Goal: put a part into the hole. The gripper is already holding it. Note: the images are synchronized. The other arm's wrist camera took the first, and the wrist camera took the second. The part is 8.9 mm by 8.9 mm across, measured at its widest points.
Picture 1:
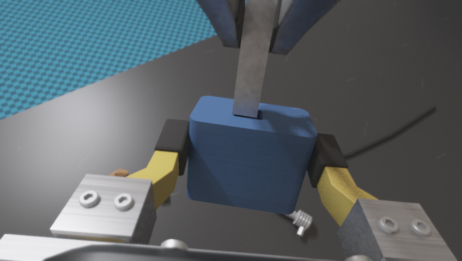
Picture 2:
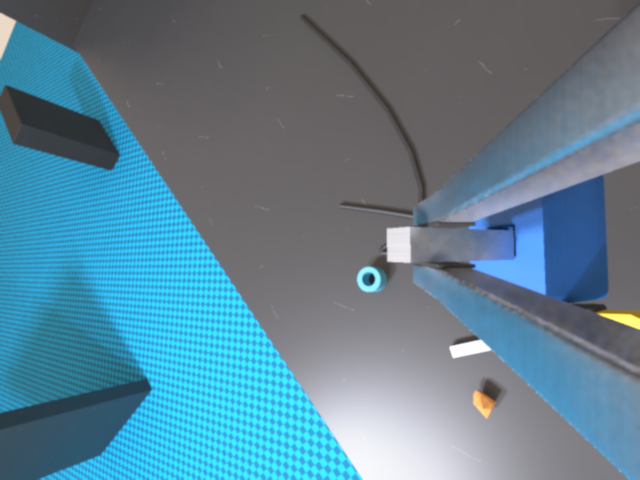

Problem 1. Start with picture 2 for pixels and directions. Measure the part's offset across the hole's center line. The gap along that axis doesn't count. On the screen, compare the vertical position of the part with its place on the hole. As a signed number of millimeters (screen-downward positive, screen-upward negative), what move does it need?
-1.5 mm
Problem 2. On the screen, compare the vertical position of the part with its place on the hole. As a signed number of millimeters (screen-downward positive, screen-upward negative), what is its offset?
+1.5 mm
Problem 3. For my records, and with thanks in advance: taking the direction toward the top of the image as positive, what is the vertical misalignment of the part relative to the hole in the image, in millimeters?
-1.5 mm
